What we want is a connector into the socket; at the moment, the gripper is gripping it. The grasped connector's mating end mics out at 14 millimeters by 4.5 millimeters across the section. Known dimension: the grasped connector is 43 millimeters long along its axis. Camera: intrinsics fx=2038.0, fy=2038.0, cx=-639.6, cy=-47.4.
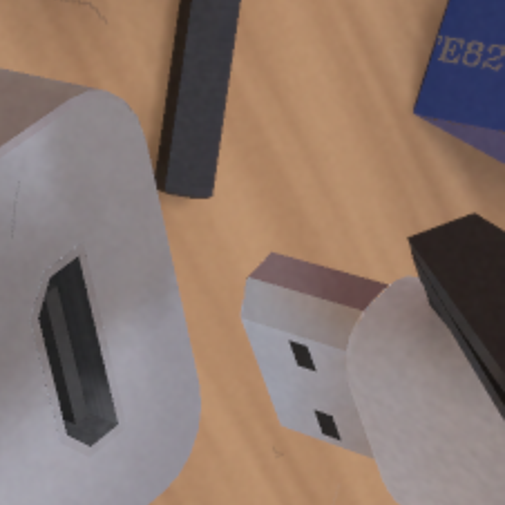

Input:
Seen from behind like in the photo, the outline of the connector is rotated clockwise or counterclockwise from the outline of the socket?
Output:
counterclockwise
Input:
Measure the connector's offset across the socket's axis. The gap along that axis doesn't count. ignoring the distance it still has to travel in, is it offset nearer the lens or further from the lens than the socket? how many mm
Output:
further from the lens, 2.6 mm
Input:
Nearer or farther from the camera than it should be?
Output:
farther
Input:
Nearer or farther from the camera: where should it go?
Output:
nearer
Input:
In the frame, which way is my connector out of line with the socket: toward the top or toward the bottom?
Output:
top
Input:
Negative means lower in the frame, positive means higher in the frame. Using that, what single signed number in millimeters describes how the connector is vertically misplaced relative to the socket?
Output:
+5.1 mm
